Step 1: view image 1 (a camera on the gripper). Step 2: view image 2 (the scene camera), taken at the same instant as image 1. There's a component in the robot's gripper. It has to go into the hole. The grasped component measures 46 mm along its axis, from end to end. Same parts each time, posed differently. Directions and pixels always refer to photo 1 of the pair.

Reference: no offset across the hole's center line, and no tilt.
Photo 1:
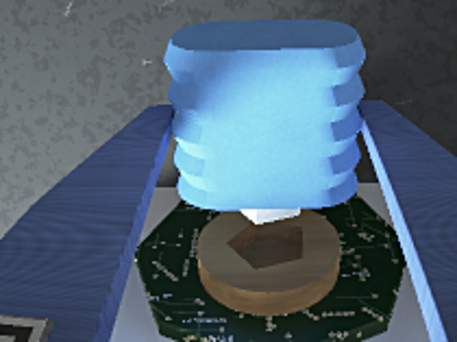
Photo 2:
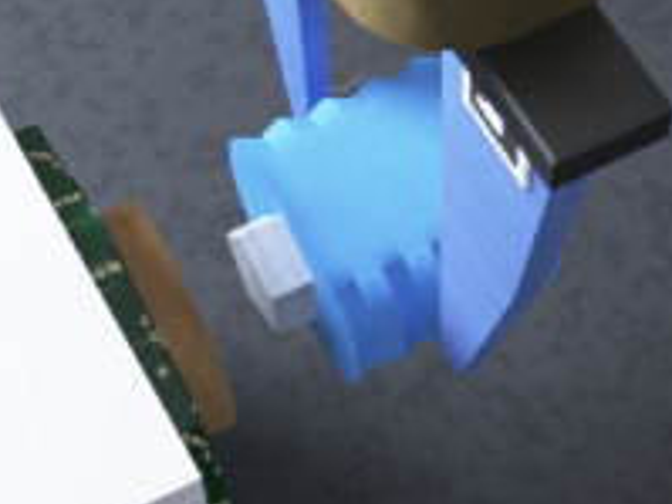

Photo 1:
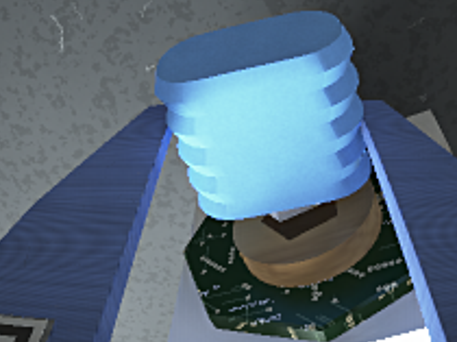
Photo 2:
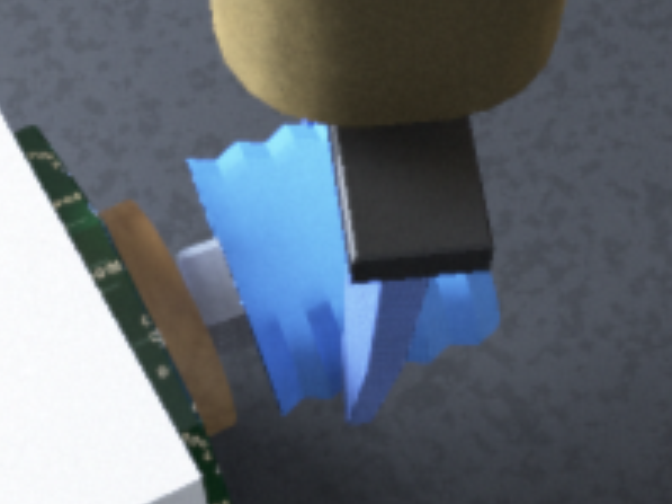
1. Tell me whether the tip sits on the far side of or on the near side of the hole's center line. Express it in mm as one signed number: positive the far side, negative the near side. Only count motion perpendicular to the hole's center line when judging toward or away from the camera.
3.4
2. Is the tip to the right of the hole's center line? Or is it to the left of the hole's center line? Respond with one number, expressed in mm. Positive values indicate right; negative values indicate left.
-1.7
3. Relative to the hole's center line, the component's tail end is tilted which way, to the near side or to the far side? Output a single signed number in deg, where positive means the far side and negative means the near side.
-7

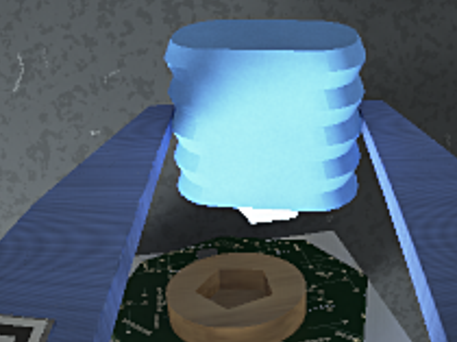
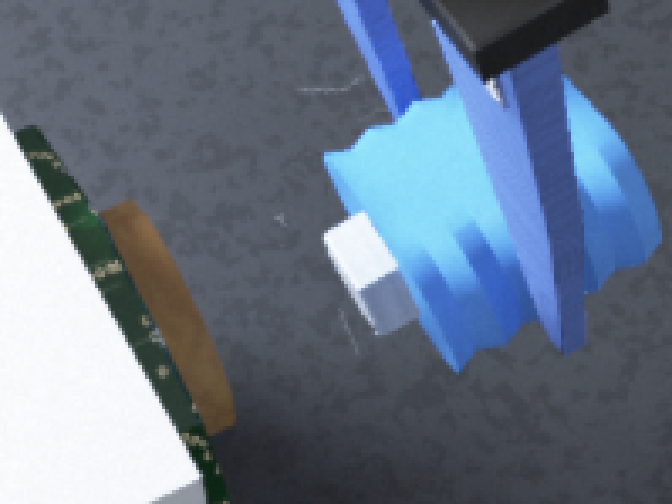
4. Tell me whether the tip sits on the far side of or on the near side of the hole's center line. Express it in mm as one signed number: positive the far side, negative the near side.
-1.4
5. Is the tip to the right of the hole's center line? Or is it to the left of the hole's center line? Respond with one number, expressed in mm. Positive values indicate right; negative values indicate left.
10.5
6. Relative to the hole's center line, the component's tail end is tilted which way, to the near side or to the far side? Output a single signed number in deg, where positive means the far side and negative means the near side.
-10

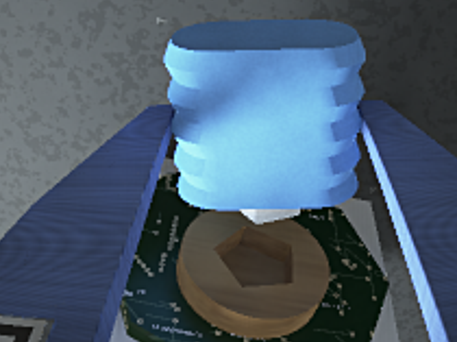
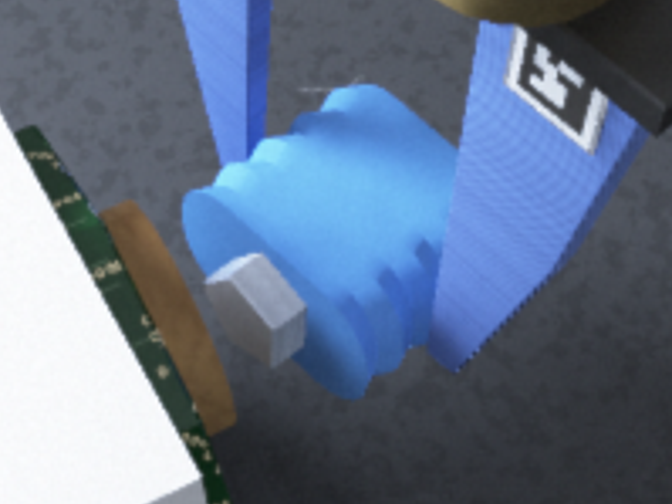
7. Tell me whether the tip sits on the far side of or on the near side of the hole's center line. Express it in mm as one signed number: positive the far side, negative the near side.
10.1
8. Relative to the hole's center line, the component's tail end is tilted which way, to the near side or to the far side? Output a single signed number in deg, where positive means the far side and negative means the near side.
3

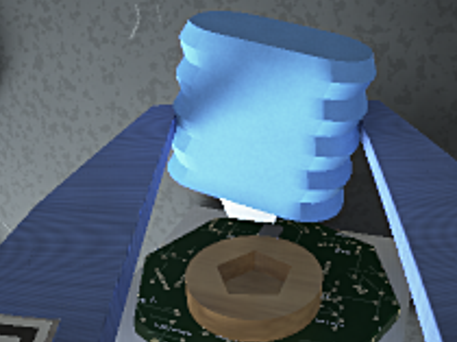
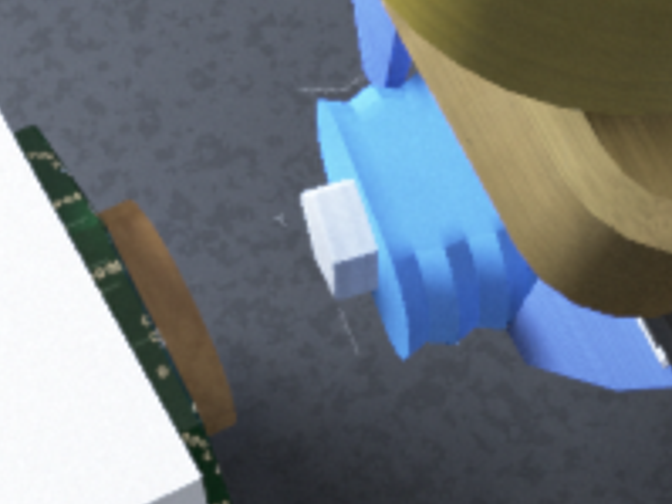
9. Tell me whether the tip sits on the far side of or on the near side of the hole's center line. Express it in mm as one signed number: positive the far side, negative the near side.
-2.6
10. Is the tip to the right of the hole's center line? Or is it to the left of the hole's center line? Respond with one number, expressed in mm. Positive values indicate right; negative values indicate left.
-0.5
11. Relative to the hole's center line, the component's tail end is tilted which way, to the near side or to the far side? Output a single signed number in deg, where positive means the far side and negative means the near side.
-3
